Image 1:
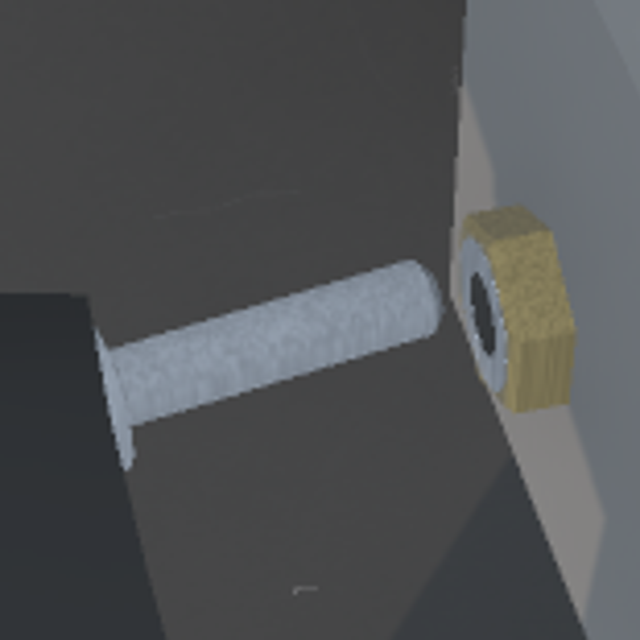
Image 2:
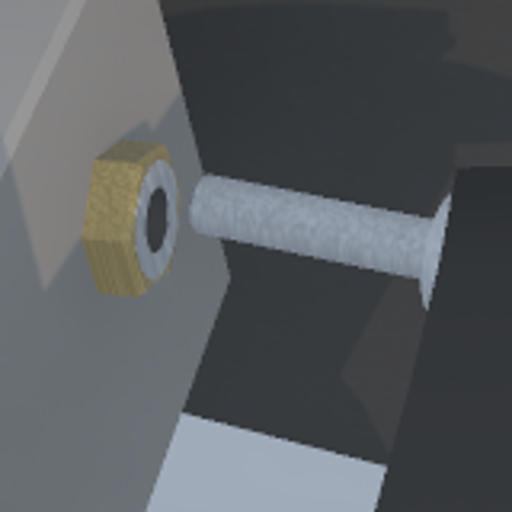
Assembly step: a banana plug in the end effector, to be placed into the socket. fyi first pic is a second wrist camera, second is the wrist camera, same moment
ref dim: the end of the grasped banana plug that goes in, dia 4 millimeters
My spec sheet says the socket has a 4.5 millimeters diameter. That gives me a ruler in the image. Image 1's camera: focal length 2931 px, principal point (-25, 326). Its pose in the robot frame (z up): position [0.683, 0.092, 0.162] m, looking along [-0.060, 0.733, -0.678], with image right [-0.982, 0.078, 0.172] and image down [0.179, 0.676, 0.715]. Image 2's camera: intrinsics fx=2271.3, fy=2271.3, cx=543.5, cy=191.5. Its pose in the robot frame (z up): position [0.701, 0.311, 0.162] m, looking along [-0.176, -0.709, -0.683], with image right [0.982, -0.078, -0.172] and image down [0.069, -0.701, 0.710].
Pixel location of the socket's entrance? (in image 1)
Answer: (483, 314)
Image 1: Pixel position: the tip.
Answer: (431, 294)
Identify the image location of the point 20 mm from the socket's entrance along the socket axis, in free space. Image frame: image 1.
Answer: (100, 385)
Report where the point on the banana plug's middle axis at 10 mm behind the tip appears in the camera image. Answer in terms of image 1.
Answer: (251, 348)
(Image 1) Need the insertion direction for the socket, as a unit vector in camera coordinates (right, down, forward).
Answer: [0.98, -0.18, 0.06]
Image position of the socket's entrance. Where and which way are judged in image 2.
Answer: (156, 219)
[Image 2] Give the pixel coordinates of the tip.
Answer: (196, 201)
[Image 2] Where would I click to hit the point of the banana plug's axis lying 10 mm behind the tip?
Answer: (331, 229)
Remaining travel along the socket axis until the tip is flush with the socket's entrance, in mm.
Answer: 2.2 mm
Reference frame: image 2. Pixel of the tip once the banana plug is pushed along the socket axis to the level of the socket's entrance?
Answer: (165, 199)
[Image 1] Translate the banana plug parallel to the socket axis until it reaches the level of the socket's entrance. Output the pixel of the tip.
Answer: (472, 286)
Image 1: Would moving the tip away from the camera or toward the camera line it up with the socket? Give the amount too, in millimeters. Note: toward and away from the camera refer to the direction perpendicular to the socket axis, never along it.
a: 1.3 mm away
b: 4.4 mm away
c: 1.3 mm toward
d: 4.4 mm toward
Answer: c
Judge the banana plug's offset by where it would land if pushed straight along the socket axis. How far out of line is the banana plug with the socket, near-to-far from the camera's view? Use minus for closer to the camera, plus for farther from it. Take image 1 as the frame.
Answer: +1.3 mm
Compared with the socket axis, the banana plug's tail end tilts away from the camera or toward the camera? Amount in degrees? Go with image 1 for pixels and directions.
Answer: toward, 6.4°
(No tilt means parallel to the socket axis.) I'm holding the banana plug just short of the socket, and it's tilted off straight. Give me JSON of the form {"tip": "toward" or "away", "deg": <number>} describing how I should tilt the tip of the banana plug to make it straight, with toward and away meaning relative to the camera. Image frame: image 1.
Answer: {"tip": "toward", "deg": 6.4}
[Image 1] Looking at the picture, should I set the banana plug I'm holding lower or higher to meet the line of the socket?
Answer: lower
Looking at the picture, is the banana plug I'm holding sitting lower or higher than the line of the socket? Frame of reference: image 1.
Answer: higher
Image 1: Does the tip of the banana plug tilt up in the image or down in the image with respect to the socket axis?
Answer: up
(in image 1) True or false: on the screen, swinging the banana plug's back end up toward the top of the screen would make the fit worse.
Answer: False
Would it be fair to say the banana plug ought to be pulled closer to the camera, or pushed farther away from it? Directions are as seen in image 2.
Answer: pulled
